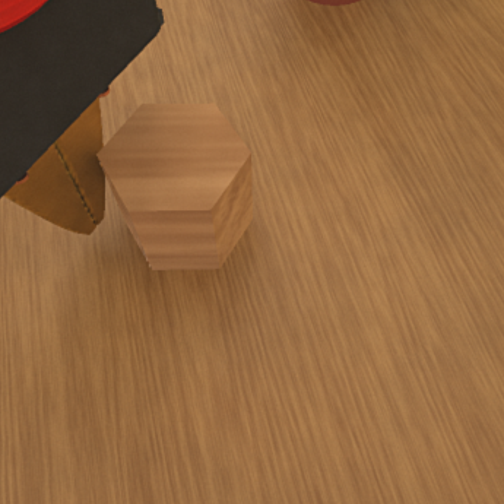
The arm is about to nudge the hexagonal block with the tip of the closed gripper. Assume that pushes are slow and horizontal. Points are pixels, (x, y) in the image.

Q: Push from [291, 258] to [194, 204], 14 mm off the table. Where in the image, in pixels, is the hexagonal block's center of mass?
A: [182, 189]

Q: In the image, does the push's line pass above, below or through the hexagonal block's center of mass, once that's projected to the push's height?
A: Through it

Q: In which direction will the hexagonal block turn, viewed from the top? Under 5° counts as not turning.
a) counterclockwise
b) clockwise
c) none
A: c
